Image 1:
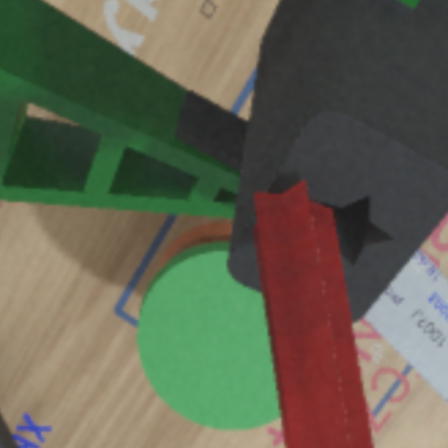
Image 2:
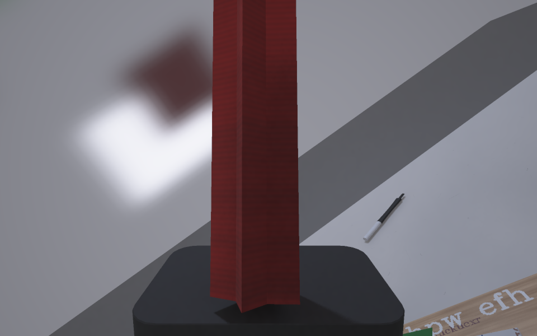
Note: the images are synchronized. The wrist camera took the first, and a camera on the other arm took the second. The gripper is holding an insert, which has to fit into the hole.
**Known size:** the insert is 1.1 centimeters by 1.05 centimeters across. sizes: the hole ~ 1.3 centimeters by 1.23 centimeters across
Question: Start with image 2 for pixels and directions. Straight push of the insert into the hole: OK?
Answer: Not yet. Tilt the insert's back end 14° toward the camera, pivoting on its tip. Twist it 3° clockwise, as seen from its back end. Move the insert 8.3 mm away from the camera. Then guide it straight in.
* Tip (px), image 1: (288, 210)
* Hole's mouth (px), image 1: (345, 229)
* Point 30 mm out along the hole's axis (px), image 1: (328, 413)
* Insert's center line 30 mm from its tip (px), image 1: (321, 414)
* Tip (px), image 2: (257, 295)
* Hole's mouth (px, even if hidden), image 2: (259, 273)
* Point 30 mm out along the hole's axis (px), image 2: (258, 64)
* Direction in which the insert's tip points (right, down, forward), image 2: [0.00, 1.00, -0.08]
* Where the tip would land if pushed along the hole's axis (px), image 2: (257, 306)
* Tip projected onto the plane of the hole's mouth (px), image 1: (289, 202)

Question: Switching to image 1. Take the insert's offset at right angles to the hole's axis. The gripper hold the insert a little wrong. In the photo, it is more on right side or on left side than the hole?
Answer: Left side

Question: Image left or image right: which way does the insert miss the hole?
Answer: Image left
